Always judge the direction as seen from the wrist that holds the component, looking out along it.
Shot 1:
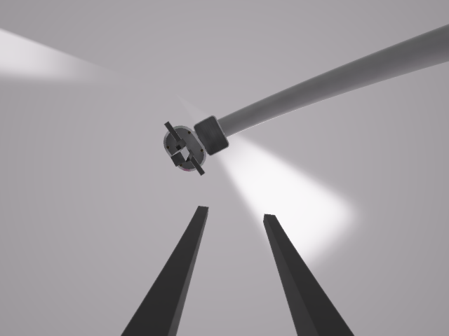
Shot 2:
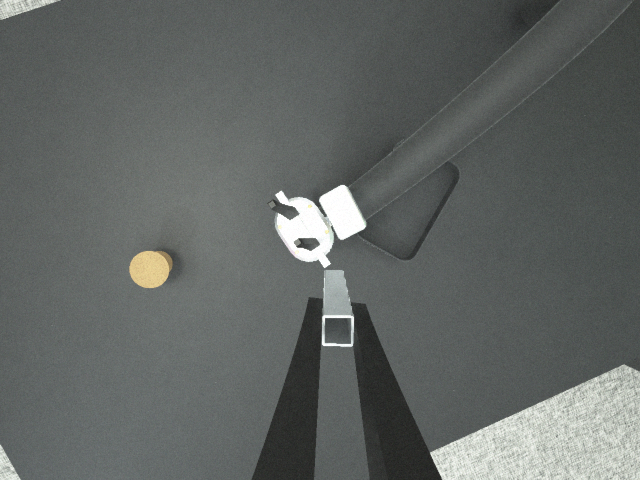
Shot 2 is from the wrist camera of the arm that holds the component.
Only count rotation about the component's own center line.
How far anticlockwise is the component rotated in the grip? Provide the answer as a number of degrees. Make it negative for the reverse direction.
6
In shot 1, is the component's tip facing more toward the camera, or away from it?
Toward
